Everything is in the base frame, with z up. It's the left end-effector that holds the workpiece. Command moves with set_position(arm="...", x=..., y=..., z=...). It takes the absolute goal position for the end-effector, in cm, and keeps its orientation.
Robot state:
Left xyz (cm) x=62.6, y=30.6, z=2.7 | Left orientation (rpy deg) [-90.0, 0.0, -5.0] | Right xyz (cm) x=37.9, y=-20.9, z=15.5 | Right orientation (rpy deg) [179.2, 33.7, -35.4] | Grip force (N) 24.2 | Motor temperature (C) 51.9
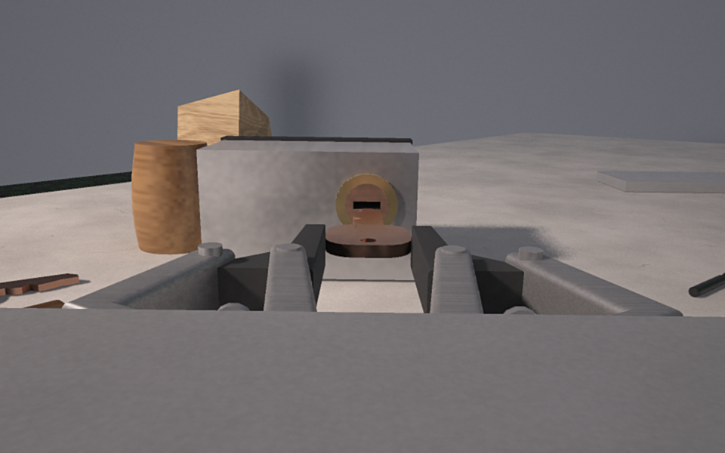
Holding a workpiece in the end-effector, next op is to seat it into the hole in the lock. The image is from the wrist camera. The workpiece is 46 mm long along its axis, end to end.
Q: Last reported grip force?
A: 24.2 N

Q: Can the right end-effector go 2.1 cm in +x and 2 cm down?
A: set_position(arm="right", x=40.0, y=-20.9, z=13.5)
